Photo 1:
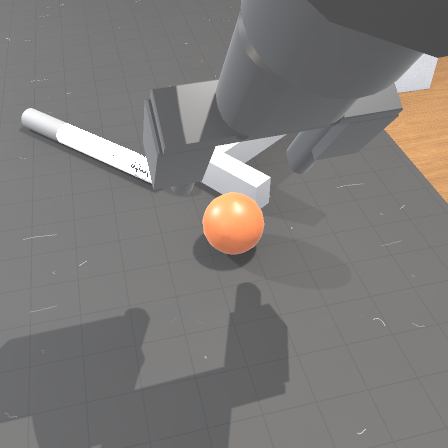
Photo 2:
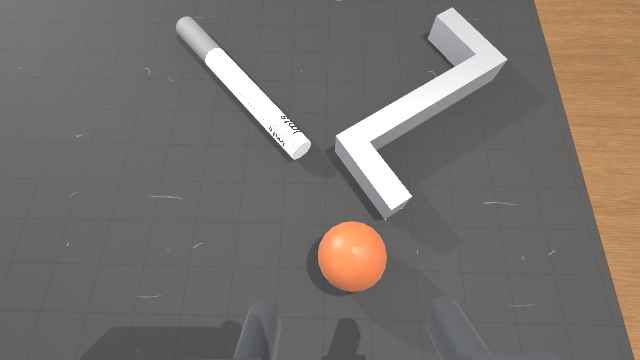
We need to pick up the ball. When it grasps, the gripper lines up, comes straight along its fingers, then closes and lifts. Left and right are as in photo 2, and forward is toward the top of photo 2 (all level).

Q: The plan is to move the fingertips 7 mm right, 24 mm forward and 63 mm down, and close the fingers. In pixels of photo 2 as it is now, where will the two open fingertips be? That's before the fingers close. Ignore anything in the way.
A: (309, 268) and (401, 266)

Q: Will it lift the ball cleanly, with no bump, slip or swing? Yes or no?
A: Yes

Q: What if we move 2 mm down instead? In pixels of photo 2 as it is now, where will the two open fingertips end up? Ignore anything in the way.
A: (281, 319) and (424, 316)

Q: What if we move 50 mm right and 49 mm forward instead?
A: (413, 184) and (540, 181)
